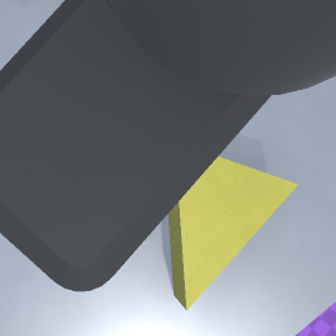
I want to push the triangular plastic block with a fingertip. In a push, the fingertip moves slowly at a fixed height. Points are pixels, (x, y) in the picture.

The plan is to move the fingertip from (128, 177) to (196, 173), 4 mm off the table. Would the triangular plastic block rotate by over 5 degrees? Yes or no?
Yes
